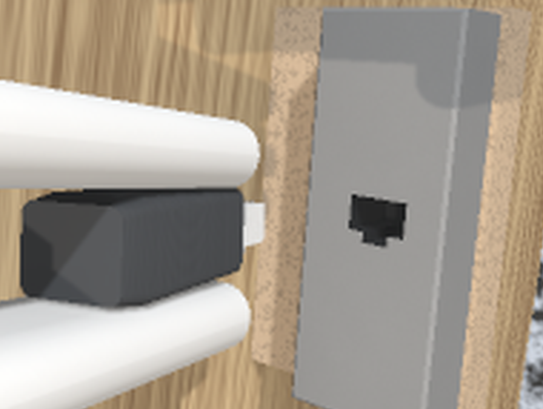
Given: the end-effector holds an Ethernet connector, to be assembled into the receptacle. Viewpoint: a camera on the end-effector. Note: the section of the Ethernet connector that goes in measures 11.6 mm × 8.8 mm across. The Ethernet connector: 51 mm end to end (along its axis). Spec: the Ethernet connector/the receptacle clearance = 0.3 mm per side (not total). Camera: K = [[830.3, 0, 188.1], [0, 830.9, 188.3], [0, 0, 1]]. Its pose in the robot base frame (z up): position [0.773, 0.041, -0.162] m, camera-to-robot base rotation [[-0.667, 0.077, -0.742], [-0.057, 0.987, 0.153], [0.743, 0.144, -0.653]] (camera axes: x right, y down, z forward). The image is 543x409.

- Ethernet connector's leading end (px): (233, 219)
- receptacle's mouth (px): (376, 216)
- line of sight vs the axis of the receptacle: 30 deg
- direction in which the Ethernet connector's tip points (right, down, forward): [0.43, -0.04, 0.90]
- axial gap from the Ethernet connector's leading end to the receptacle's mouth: 34 mm
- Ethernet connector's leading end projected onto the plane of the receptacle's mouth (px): (336, 202)
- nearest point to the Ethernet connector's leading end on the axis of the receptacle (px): (276, 237)

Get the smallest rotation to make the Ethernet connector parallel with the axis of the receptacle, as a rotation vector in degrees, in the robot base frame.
[0, 16, 4]

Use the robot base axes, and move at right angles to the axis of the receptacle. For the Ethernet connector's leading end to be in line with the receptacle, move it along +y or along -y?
+y

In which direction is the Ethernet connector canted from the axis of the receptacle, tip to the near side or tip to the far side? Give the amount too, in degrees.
17 deg to the far side

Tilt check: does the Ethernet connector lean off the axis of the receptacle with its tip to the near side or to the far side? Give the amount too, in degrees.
17 deg to the far side

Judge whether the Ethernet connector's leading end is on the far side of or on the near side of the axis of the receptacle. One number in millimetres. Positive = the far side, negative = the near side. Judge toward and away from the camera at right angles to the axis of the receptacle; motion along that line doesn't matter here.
8

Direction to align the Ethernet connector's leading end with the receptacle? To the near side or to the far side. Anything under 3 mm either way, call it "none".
near side

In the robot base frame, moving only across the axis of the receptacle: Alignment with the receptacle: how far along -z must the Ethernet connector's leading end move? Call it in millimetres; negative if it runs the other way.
-9
